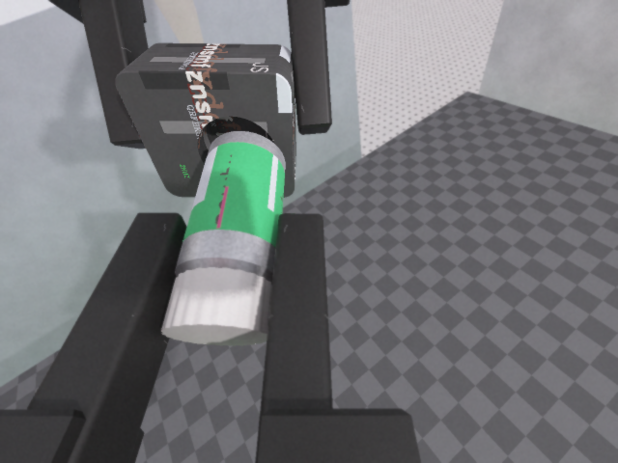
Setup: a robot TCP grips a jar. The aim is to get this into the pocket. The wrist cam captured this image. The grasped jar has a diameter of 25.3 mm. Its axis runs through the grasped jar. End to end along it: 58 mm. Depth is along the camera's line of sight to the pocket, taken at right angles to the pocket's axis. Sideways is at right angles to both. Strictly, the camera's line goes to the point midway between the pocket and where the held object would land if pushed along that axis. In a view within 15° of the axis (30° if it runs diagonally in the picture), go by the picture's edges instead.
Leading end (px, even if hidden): [248, 158]
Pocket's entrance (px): [238, 154]
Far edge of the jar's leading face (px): [242, 178]
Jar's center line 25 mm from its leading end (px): [238, 218]
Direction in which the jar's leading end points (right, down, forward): [0.00, -0.85, 0.53]
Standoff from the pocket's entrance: 3 mm
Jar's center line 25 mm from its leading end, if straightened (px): [235, 209]
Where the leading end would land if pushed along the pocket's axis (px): [249, 153]

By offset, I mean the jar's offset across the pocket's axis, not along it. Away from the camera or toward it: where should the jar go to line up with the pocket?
Away from it

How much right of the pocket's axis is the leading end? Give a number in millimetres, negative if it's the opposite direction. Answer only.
3

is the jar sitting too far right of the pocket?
yes

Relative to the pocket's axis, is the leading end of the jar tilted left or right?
Left

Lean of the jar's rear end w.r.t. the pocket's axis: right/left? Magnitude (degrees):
3.1° right

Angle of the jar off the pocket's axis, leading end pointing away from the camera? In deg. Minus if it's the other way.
-8.8

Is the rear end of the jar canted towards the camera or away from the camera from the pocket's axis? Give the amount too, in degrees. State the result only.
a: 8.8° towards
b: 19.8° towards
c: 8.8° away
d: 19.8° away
c
